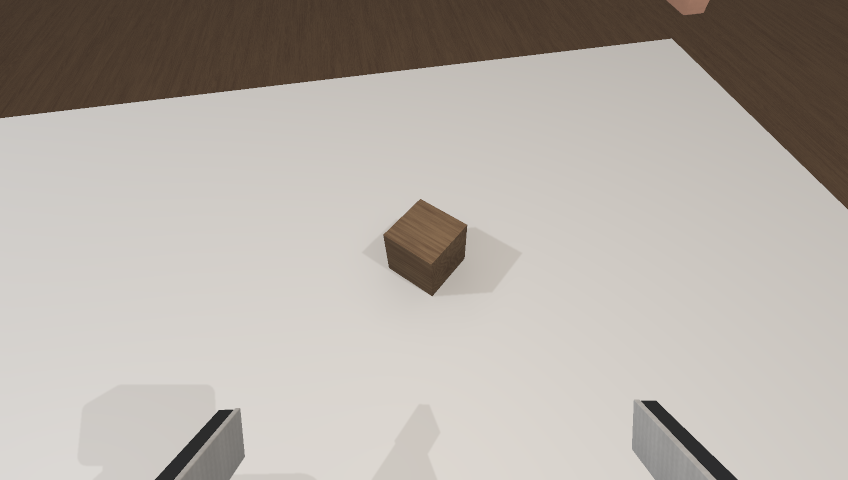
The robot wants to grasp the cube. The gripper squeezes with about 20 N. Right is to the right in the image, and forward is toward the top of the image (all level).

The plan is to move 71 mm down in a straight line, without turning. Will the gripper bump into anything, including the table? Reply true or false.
false
